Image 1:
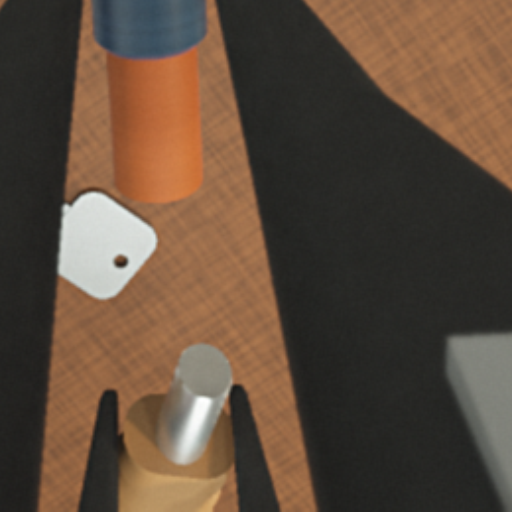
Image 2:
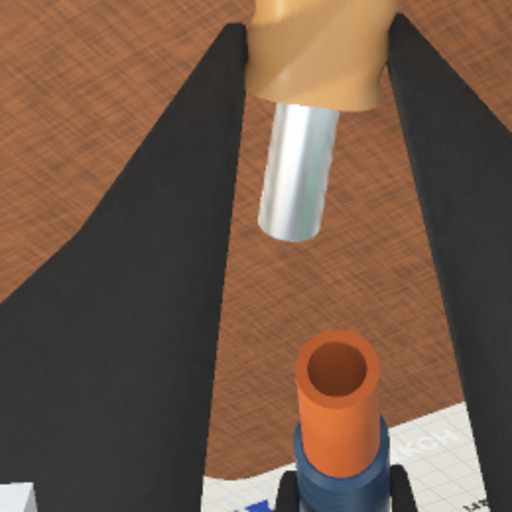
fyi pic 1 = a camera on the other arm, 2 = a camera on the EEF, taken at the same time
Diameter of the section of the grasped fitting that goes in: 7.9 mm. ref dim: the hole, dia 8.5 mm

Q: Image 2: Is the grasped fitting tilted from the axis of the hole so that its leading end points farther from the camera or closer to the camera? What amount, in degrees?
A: Closer, 23°

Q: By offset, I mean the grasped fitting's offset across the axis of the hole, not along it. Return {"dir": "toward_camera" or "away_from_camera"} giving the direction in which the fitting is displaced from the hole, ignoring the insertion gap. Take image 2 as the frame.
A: {"dir": "away_from_camera"}

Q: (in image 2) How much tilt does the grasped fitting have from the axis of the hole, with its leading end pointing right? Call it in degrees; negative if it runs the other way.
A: -13
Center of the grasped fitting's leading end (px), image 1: [205, 370]
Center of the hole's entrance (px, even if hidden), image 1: [158, 177]
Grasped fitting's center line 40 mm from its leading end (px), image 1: [156, 500]
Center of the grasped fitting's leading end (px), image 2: [288, 225]
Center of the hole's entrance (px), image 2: [337, 368]
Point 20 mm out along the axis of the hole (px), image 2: [332, 284]
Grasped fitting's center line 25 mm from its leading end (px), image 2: [319, 39]
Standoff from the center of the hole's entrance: 30.5 mm
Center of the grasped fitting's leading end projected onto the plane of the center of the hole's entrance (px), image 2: [301, 359]
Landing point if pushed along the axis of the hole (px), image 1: [195, 169]

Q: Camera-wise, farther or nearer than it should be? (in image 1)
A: Farther

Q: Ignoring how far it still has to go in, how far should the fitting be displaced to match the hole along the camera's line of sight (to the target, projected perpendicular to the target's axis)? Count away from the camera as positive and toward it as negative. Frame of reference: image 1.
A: -1.7 mm

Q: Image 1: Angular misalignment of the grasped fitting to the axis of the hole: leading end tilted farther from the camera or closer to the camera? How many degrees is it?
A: Closer, 23°

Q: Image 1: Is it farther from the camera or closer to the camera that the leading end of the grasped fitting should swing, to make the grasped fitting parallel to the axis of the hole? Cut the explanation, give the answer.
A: Farther

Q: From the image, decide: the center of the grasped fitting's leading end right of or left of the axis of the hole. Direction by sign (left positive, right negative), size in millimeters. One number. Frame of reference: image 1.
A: -5.1

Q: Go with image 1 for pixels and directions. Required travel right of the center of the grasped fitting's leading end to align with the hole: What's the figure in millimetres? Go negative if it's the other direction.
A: -5.1
